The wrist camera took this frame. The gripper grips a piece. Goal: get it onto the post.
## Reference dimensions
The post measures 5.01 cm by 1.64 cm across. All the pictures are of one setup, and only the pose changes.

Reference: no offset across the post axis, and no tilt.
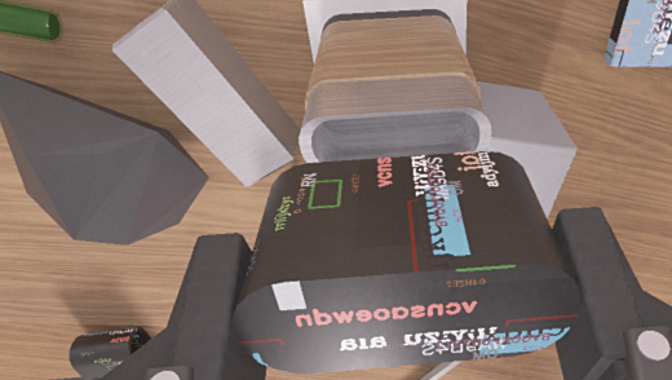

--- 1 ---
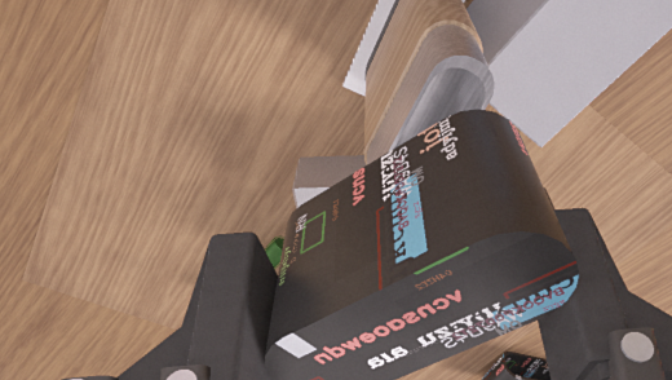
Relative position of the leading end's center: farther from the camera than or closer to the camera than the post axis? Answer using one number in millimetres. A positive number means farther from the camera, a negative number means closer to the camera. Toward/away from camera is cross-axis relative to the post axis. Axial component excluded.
-3
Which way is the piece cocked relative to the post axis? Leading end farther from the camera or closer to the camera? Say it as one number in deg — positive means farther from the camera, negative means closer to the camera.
-2.4
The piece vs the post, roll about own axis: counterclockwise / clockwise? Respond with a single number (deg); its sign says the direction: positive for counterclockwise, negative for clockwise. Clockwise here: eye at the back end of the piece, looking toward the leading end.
-30.0
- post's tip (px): [425, 147]
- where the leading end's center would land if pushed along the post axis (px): [396, 142]

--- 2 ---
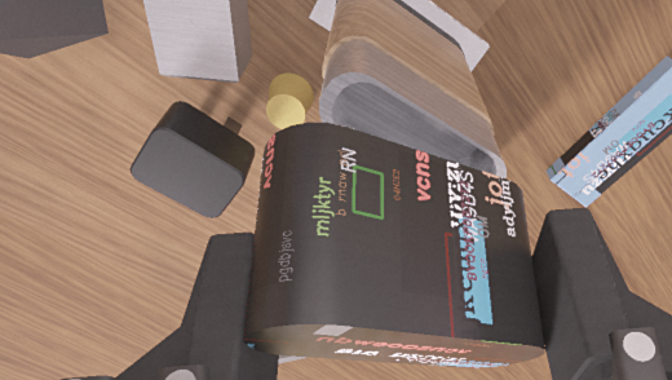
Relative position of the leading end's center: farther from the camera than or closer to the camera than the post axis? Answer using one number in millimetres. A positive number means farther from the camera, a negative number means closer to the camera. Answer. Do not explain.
-2
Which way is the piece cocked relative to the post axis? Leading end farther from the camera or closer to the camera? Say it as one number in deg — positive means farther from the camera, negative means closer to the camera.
-25.8
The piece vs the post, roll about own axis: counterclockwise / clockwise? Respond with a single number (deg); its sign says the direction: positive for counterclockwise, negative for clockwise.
4.6
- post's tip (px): [418, 146]
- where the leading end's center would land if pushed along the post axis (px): [400, 138]

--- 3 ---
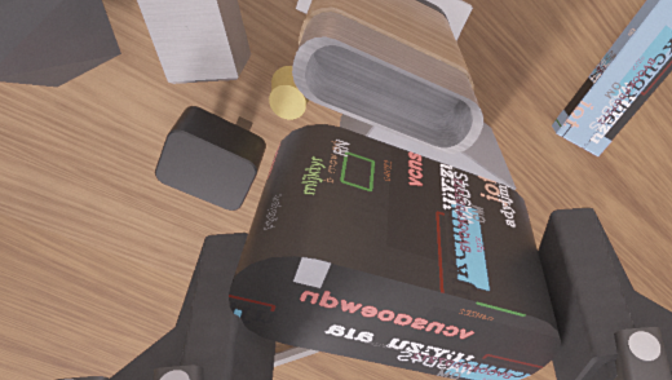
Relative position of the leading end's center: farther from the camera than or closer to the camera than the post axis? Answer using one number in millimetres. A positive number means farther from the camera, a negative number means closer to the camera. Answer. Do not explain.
9
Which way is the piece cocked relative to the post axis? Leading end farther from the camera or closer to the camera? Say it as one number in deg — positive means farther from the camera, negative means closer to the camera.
-5.3
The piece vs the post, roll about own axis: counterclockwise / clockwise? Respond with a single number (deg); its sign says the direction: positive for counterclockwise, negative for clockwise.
2.3
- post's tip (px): [392, 100]
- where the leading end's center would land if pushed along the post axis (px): [400, 132]

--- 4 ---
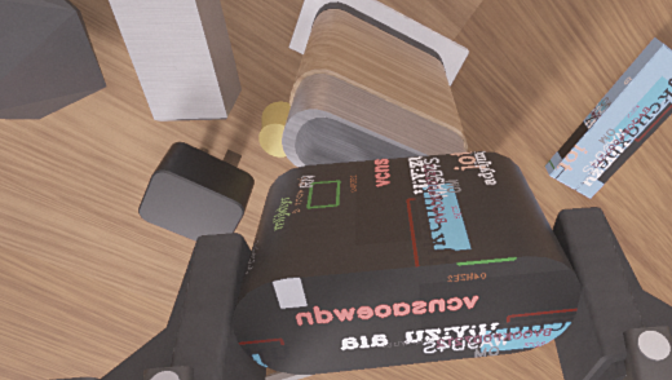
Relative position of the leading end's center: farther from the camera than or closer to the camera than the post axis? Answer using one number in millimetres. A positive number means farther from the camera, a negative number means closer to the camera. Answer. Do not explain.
-1
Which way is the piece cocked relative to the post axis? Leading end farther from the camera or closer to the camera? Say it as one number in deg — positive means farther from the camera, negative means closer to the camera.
2.0
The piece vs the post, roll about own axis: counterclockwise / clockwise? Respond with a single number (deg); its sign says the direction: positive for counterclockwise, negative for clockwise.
29.4
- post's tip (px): [384, 169]
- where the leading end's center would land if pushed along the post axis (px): [395, 165]
